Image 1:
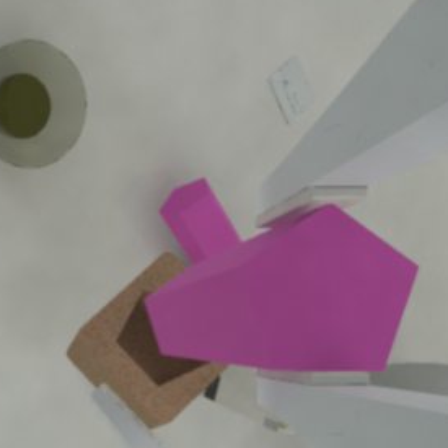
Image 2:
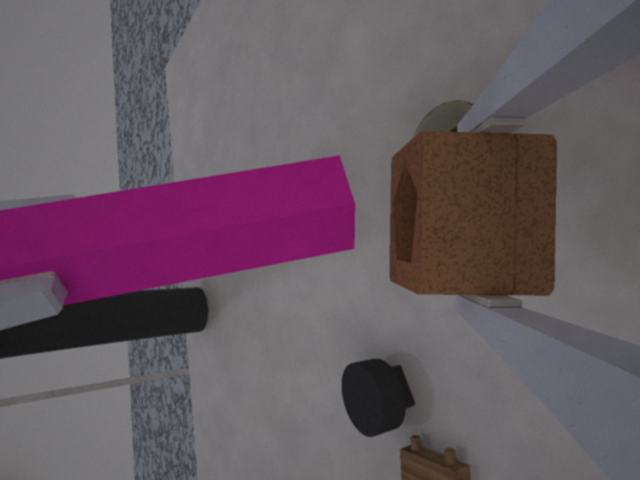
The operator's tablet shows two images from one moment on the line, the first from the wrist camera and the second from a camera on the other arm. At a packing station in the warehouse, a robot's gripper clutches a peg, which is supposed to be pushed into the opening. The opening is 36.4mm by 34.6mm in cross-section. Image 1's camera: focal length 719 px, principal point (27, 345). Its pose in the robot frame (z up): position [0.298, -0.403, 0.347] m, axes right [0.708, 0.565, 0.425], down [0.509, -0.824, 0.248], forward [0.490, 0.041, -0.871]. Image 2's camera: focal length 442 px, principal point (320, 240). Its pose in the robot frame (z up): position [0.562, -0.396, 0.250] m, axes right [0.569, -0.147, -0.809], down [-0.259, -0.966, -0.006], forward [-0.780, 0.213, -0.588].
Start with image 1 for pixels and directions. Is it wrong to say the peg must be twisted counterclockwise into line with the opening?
No
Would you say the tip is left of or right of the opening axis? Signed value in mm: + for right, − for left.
3.1
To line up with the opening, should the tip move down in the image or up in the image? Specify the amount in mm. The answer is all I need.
3.1 mm down
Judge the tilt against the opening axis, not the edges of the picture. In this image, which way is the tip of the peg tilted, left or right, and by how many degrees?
Right, 5 degrees
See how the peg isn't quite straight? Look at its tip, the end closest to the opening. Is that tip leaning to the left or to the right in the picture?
Right
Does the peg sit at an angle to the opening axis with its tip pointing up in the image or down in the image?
Up
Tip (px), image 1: (190, 314)
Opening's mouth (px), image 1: (166, 336)
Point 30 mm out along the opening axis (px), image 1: (189, 317)
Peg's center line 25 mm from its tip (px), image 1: (207, 312)
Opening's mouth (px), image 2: (403, 216)
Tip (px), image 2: (344, 202)
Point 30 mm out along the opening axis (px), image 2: (316, 214)
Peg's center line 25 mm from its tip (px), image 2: (271, 215)
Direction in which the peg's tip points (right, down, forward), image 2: [0.97, -0.18, 0.14]
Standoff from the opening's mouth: 20.7 mm
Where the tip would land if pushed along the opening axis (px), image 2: (403, 203)
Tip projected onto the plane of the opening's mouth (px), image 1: (174, 327)
